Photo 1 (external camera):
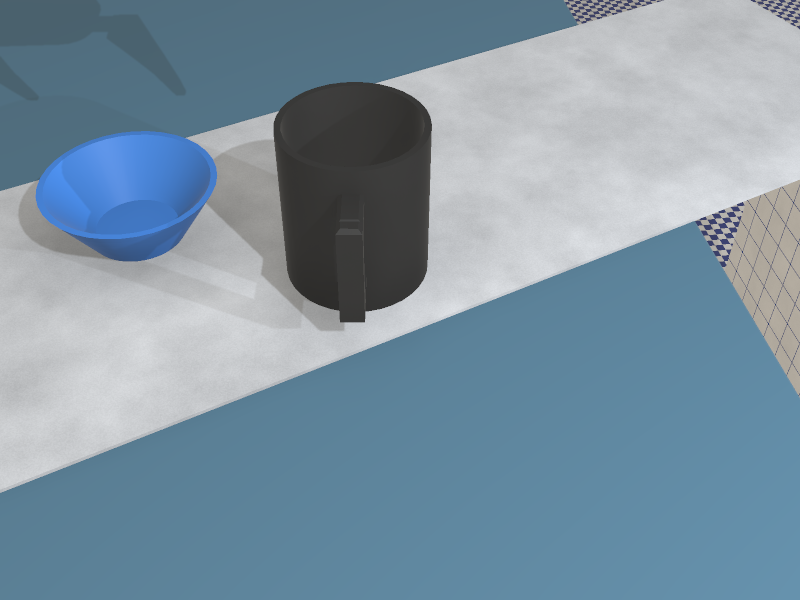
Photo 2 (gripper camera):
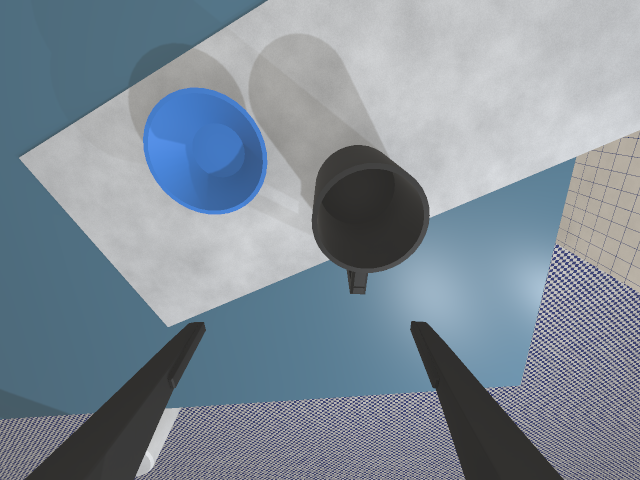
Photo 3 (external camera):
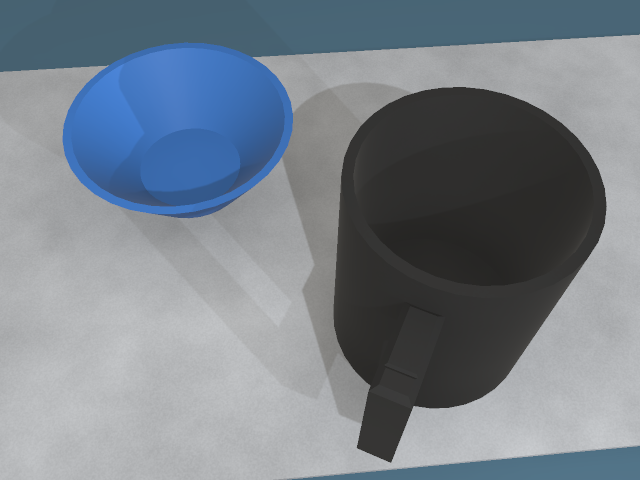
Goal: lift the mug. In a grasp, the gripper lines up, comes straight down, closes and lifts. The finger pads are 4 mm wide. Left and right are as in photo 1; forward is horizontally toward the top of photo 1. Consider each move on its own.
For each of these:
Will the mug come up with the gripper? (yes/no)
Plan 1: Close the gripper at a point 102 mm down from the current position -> yes
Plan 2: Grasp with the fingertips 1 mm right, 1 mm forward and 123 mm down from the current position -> yes
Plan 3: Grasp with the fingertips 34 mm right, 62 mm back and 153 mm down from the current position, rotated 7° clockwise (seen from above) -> yes
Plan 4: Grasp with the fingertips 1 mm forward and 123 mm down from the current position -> yes
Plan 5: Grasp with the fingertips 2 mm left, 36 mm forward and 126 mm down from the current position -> no
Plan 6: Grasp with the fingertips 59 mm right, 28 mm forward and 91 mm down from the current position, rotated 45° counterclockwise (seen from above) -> no
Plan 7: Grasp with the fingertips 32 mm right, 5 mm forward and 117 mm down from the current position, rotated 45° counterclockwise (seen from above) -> no
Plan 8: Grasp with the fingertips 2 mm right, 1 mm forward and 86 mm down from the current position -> no
